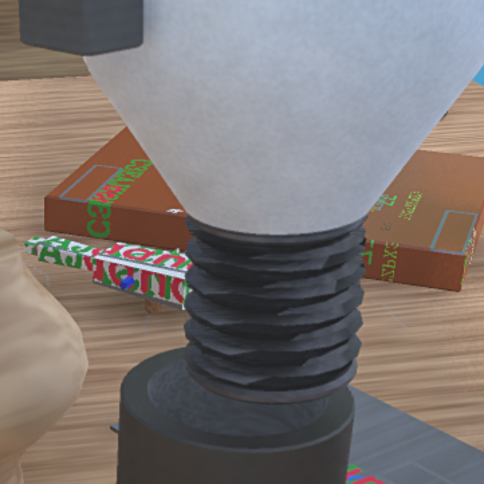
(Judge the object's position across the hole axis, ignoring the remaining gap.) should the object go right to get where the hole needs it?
no

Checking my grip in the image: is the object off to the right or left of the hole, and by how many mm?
Right, 4.7 mm

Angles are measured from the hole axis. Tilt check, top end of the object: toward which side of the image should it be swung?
Right

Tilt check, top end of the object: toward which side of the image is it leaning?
Left

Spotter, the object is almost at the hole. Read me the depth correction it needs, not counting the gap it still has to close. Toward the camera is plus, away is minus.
-2.4 mm

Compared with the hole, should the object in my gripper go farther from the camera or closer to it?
It should go farther from the camera.

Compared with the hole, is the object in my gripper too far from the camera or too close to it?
It's too close to the camera.
